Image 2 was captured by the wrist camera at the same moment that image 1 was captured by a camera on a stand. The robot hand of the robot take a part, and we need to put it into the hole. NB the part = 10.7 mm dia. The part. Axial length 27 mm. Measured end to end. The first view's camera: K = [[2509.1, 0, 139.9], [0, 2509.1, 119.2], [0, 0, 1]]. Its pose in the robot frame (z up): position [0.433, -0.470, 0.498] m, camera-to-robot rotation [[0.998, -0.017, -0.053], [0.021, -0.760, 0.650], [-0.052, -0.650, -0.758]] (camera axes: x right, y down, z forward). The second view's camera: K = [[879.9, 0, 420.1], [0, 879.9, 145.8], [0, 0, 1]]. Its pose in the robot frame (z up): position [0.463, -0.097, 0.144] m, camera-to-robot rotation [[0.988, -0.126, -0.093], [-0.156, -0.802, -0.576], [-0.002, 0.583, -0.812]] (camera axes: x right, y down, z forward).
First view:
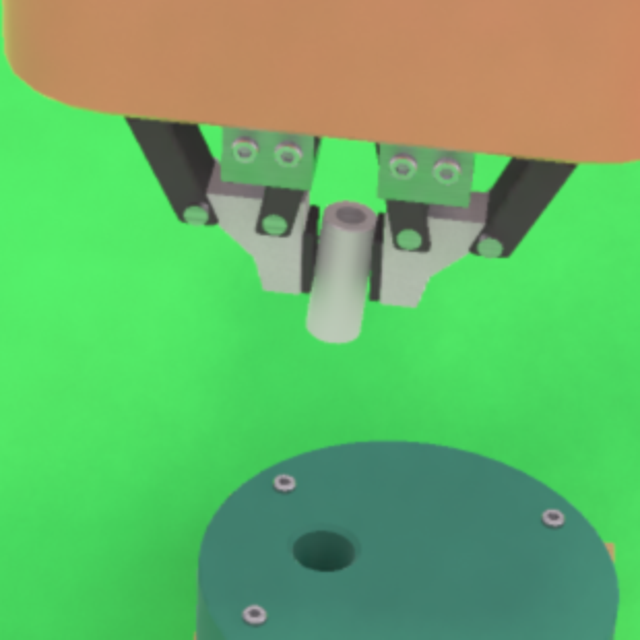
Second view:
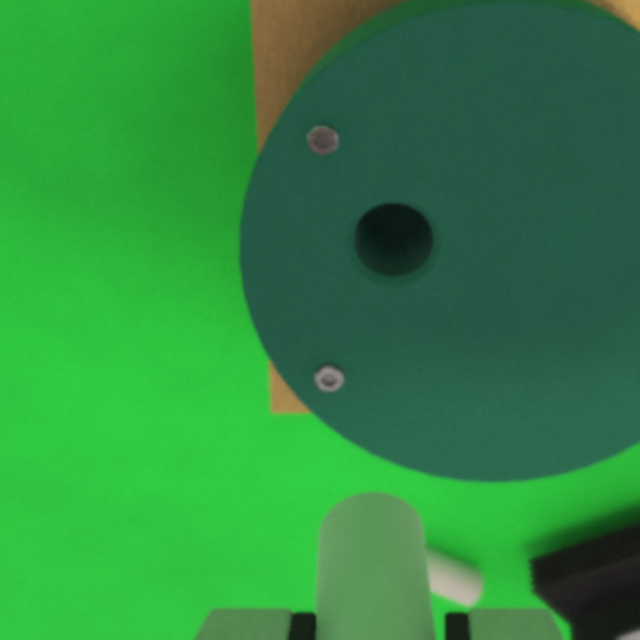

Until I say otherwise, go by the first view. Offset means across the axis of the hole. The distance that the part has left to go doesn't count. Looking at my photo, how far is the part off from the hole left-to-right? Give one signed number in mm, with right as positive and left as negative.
-1 mm
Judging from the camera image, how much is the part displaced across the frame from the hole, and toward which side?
1 mm toward the left
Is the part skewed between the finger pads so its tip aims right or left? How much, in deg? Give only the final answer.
5° left
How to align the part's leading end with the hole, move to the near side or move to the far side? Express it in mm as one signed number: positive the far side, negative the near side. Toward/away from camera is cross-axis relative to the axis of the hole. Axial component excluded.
6
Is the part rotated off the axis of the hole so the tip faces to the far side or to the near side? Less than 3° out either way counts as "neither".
neither
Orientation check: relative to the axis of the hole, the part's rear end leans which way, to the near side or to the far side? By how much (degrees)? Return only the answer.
1° to the near side
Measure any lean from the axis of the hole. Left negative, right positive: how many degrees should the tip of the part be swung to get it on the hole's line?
4°
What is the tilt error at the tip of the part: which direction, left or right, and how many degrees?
Left, 4°
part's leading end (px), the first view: (333, 326)
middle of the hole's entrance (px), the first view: (324, 547)
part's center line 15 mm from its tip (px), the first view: (342, 264)
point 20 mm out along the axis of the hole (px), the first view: (328, 472)
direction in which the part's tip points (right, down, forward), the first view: [-0.09, 0.84, 0.53]
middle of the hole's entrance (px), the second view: (393, 243)
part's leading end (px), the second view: (371, 536)
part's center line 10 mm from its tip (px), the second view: (374, 615)
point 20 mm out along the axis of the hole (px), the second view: (389, 297)
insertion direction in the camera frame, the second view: [0.00, -0.29, 0.96]
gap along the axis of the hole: 61 mm
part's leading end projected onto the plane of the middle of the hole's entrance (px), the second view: (390, 276)
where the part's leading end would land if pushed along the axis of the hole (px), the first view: (318, 565)
